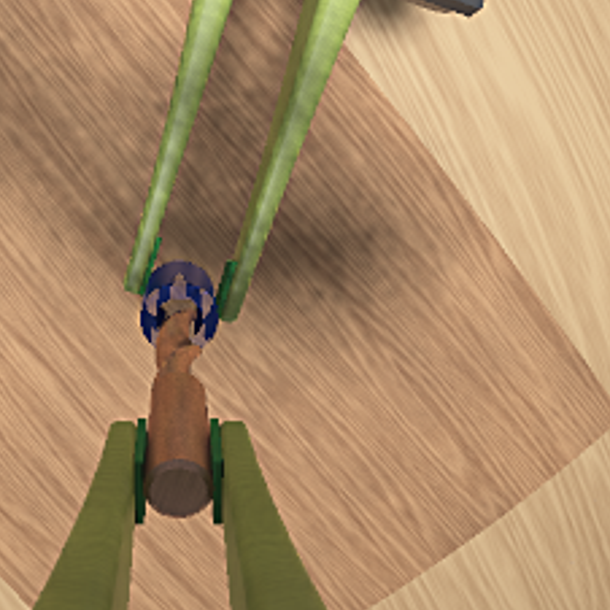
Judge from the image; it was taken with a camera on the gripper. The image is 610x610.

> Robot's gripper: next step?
It's lined up and straight, so push it straight in.
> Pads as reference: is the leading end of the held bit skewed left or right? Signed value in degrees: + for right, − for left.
0
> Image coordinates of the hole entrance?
(179, 320)
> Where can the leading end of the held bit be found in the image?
(178, 321)
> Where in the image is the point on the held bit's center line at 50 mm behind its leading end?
(178, 403)
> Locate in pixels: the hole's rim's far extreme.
(179, 341)
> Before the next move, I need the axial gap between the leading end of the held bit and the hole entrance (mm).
0.4 mm
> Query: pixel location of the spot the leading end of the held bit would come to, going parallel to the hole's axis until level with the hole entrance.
(178, 320)
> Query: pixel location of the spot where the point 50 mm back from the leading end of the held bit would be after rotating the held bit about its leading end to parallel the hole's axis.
(178, 403)
